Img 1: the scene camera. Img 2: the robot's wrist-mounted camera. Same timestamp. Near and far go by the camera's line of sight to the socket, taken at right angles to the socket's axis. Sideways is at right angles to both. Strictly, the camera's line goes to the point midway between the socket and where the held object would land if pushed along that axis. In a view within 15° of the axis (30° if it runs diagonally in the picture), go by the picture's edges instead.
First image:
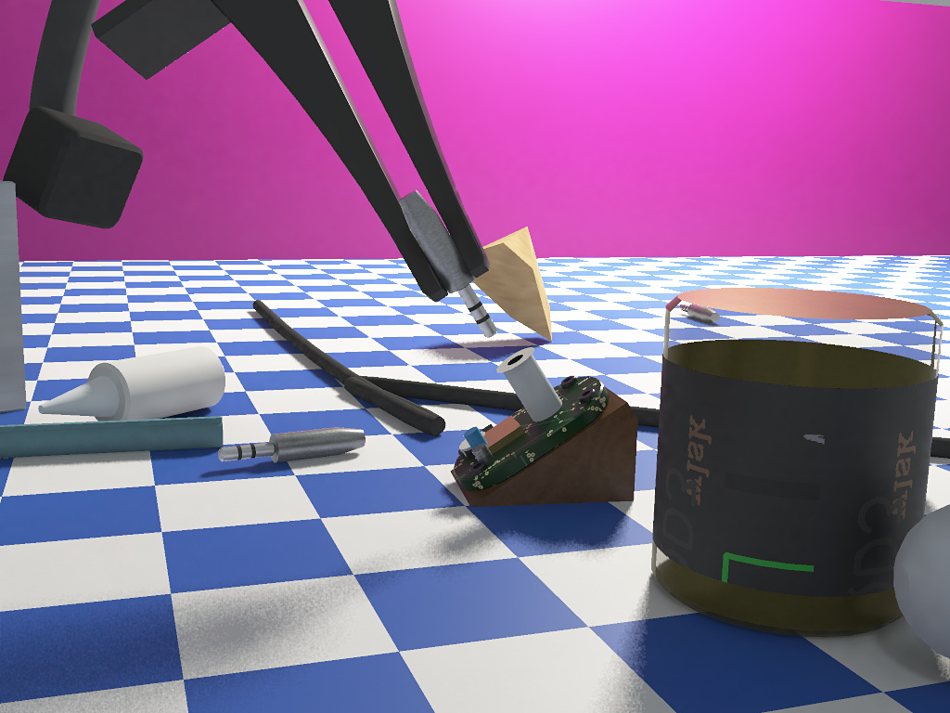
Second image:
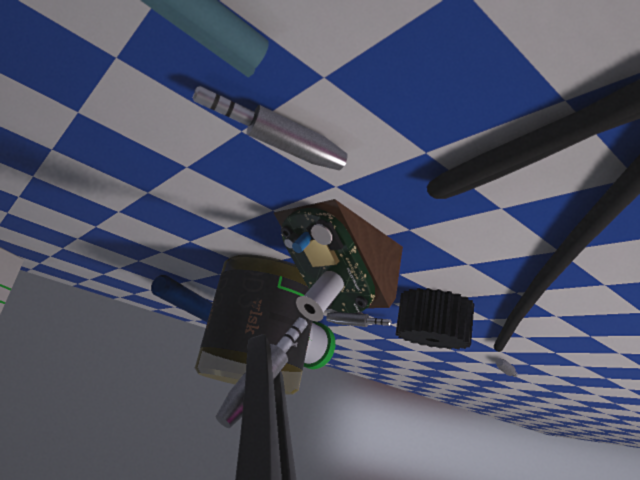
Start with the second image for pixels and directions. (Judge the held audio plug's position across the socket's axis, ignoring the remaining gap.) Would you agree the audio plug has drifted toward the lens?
Yes

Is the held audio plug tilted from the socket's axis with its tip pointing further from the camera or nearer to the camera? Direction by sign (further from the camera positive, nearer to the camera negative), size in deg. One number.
0

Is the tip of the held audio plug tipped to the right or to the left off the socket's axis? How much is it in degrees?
1° left
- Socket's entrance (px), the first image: [515, 360]
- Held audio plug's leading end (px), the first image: [492, 335]
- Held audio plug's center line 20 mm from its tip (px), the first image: [448, 263]
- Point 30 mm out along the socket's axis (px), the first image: [448, 252]
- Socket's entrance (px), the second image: [309, 308]
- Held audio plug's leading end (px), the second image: [303, 320]
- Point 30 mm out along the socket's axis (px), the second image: [252, 377]
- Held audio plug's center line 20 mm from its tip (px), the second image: [265, 369]
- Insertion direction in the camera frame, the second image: [0.53, -0.55, 0.65]
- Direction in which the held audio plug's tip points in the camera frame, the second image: [0.52, -0.56, 0.65]
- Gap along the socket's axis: 7.3 mm
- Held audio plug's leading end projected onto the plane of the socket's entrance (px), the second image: [315, 305]
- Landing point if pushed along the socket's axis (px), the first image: [508, 360]

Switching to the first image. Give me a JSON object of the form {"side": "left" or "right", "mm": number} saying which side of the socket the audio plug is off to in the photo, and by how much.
{"side": "left", "mm": 1.5}

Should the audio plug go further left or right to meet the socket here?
right
